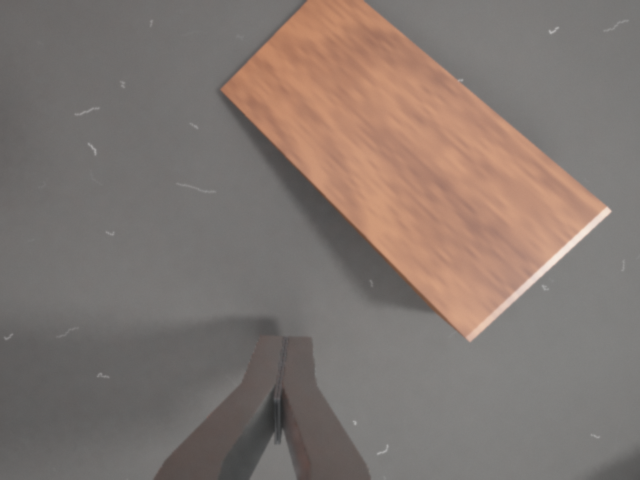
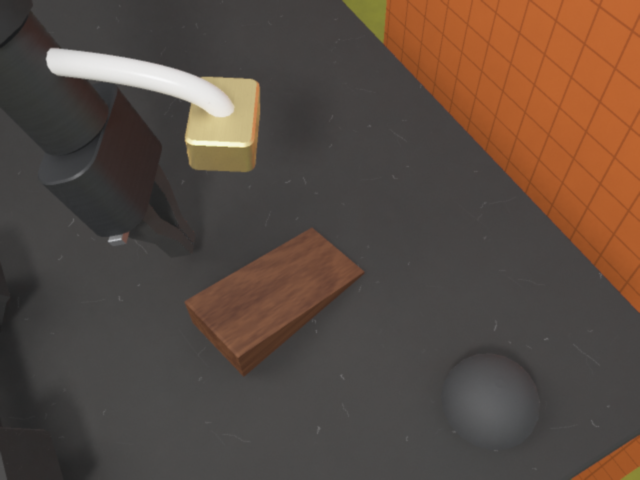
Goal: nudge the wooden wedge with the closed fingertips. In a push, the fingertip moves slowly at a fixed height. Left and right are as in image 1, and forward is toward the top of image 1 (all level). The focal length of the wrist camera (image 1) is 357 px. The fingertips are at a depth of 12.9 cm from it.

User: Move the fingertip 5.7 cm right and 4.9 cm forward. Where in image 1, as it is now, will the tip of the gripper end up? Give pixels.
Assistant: (448, 220)

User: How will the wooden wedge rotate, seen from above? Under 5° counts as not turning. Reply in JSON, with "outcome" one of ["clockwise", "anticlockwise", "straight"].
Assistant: {"outcome": "anticlockwise"}

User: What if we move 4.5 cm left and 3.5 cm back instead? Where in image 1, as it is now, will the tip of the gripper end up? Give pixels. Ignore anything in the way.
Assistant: (164, 450)
